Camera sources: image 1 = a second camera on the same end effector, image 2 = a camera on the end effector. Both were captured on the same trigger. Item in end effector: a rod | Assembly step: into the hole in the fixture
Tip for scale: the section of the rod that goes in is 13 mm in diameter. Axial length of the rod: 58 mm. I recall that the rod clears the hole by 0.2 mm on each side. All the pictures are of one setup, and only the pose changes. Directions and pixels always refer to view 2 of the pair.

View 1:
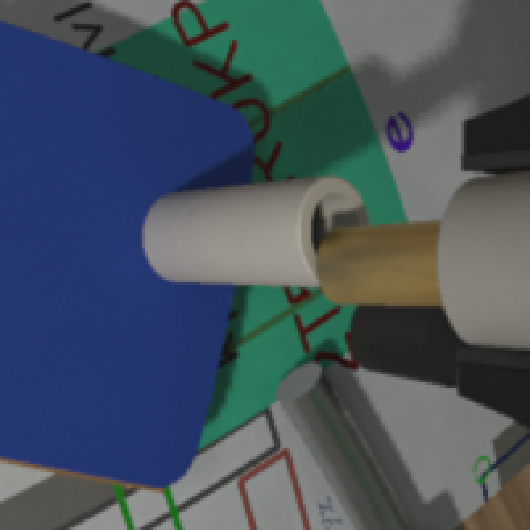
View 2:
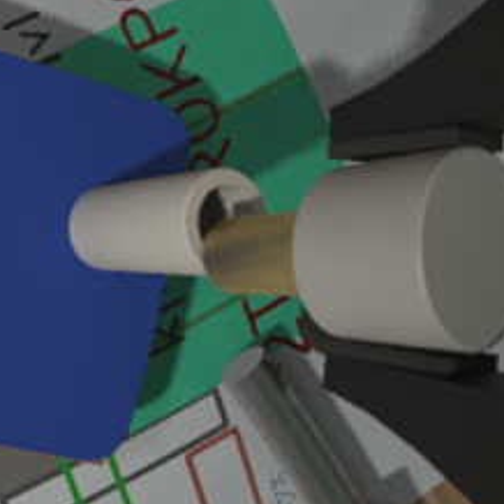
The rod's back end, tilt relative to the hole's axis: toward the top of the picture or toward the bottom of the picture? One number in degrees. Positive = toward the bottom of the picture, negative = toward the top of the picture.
-1

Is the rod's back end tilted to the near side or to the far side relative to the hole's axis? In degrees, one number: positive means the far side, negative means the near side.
-1

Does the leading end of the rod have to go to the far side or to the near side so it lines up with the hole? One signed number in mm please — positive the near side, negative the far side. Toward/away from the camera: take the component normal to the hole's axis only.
-0.3
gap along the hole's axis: 1.6 mm

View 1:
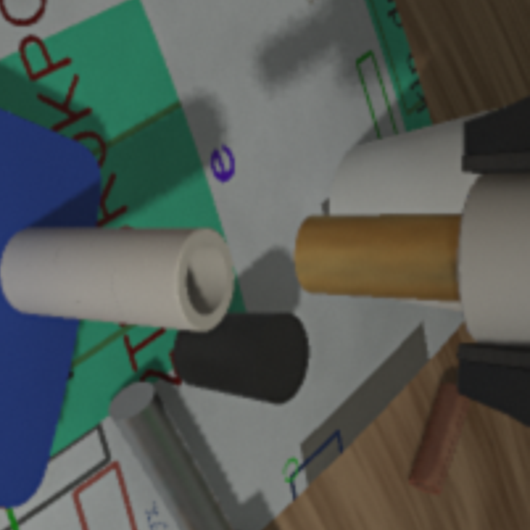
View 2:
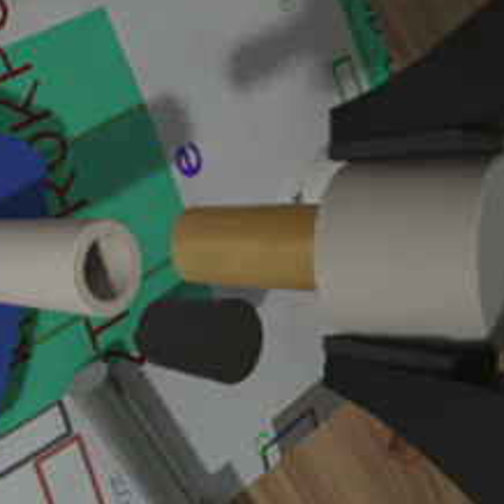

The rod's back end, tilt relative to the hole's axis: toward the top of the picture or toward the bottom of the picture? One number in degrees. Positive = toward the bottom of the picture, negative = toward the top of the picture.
0

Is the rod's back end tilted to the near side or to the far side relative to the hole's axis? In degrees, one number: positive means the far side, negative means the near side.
0

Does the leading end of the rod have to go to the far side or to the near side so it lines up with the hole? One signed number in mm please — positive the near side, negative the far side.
-2.6
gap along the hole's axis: 25.7 mm

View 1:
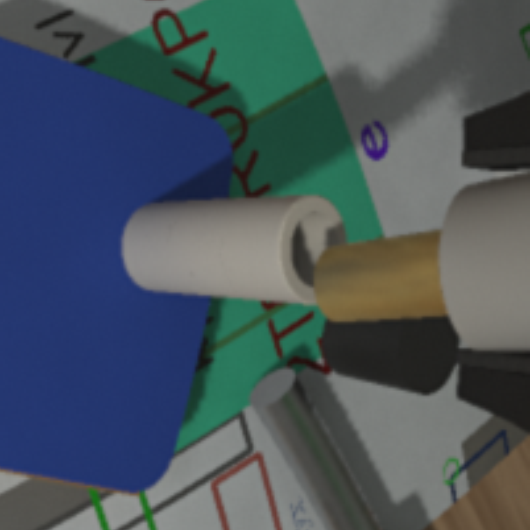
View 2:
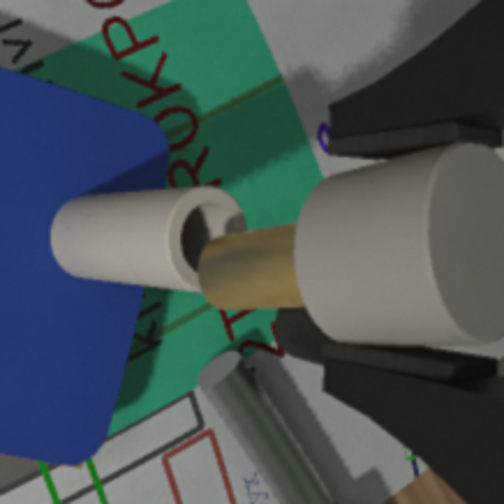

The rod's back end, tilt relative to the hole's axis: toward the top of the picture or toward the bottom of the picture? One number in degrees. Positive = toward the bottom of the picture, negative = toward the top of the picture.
-6

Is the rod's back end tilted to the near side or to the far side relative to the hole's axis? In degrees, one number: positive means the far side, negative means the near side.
-1

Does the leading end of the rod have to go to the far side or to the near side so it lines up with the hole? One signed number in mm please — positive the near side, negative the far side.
-0.2
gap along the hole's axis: 6.4 mm

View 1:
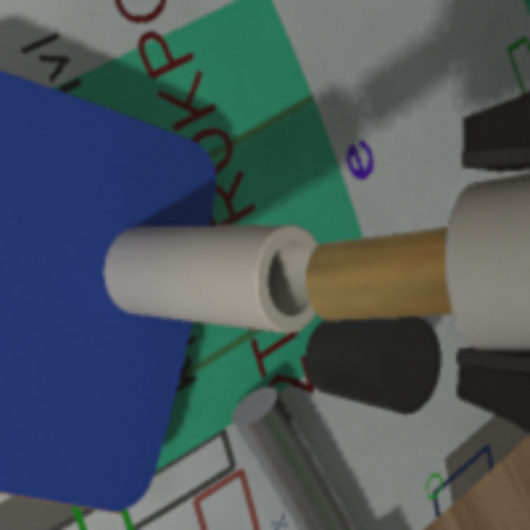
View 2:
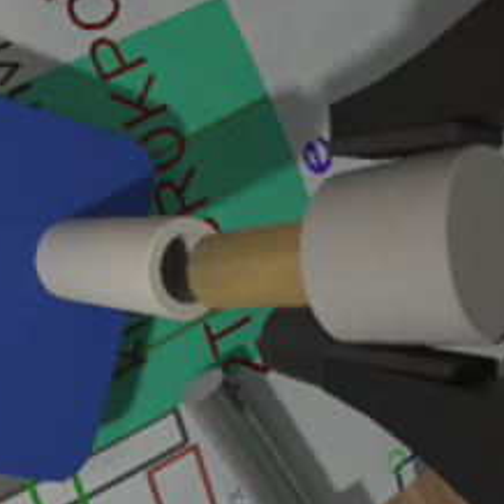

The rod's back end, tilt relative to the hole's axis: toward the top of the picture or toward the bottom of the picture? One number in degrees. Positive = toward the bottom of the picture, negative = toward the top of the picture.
-6

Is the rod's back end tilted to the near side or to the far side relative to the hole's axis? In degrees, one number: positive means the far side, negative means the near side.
4

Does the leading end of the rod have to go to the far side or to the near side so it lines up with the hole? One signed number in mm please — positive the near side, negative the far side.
-1.5
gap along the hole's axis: 10.9 mm
